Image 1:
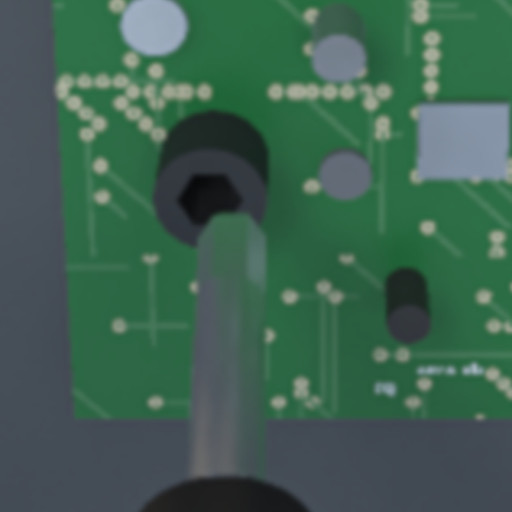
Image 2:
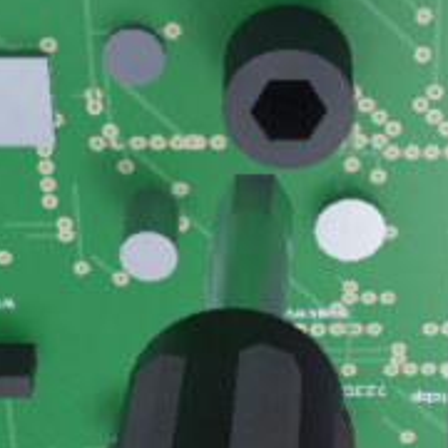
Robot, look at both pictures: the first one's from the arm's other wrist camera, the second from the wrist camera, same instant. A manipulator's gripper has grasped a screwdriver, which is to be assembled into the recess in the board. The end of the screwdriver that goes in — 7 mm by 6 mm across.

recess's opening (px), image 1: [209, 200]
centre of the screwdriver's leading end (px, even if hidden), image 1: [232, 234]
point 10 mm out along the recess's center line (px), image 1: [204, 248]
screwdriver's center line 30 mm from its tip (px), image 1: [226, 456]
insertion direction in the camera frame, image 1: [0.00, -0.32, 0.95]
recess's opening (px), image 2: [288, 110]
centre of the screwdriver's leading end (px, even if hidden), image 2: [255, 203]
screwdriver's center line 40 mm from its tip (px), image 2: [234, 410]
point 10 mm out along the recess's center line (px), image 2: [289, 164]
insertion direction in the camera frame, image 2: [-0.01, -0.65, 0.76]
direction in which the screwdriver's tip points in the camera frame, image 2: [0.02, -0.52, 0.86]
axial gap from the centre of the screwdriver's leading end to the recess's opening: 12 mm
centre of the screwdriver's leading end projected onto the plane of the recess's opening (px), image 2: [256, 138]
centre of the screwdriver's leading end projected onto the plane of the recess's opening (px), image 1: [237, 177]

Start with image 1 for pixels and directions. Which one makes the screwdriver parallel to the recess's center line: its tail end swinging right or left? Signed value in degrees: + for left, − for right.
2.6

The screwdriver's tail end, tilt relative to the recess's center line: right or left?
right

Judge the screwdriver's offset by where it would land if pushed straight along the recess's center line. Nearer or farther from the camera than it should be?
nearer

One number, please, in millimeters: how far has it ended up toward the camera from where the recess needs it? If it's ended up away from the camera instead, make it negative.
+3 mm

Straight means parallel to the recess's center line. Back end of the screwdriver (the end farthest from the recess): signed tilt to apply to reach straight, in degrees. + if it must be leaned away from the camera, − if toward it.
-8.8°

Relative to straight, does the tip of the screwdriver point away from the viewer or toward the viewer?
toward
